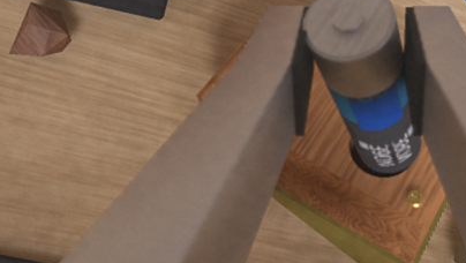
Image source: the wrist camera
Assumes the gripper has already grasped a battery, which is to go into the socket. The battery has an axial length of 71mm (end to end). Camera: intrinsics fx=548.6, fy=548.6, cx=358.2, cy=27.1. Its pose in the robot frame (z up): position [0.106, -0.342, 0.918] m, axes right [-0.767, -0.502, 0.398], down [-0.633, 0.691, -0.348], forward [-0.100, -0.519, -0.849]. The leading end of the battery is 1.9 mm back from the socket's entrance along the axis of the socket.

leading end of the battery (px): [389, 142]
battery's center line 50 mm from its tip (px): [363, 65]
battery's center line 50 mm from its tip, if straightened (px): [398, 55]
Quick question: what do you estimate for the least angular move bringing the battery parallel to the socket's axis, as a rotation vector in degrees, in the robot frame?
[7, -7, -3]
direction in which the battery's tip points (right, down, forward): [0.18, 0.55, 0.81]
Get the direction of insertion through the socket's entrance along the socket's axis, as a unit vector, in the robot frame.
[-0.46, 0.00, -0.89]
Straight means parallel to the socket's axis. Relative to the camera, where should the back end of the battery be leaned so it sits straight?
Away from the camera
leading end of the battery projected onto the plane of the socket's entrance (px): [389, 144]
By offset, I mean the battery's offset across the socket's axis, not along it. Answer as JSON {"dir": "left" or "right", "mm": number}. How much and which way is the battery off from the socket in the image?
{"dir": "right", "mm": 1.9}
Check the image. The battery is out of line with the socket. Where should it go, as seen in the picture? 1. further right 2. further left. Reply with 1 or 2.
2
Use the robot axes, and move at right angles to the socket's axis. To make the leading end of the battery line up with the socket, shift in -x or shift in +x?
+x
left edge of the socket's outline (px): [349, 141]
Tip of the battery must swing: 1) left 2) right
1
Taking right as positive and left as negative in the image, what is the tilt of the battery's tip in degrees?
10°
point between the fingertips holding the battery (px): [358, 38]
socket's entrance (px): [383, 144]
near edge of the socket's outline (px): [379, 177]
